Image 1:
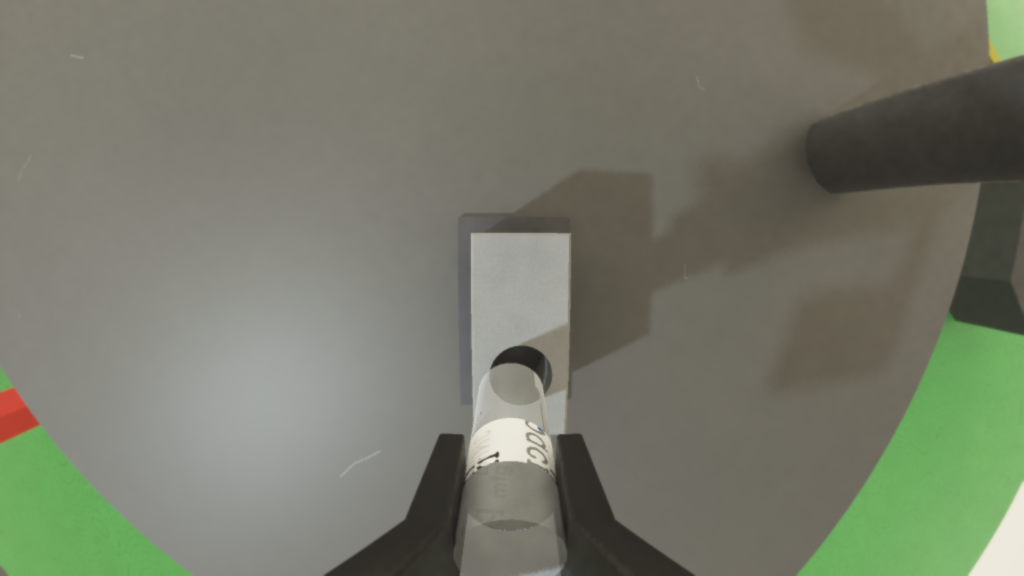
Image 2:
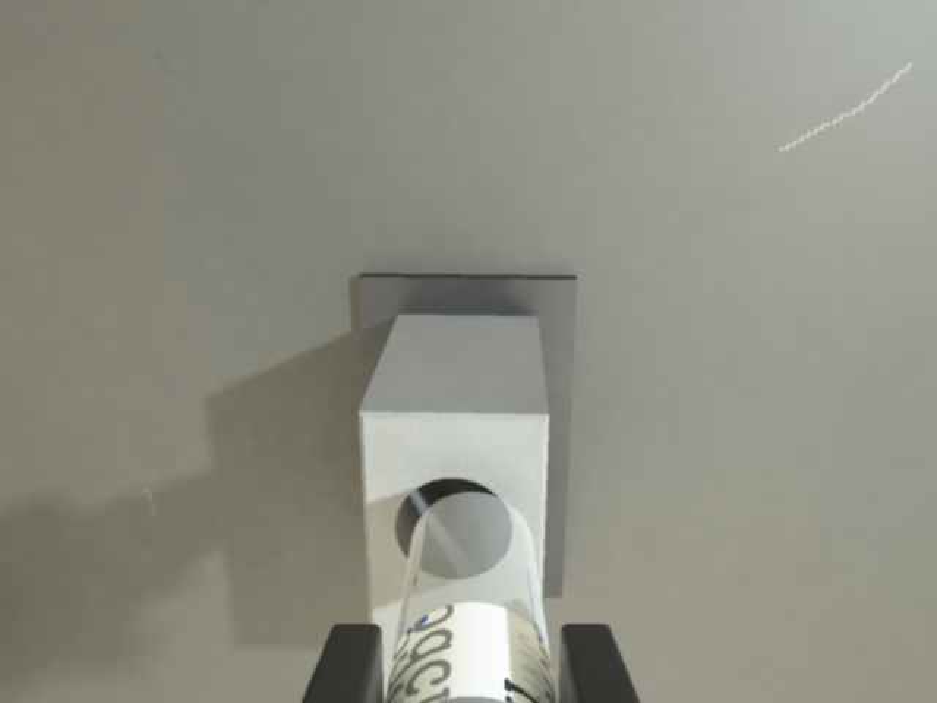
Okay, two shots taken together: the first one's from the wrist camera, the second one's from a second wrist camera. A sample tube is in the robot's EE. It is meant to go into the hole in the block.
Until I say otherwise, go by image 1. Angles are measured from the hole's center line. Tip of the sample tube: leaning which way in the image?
Right

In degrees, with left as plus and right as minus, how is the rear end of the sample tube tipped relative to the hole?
+3°

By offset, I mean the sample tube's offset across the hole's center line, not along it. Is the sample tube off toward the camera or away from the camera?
away from the camera

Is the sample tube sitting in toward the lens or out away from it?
out

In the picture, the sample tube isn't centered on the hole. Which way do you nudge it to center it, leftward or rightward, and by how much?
Rightward, 4.1 mm

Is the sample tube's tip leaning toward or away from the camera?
It's leaning toward the camera.
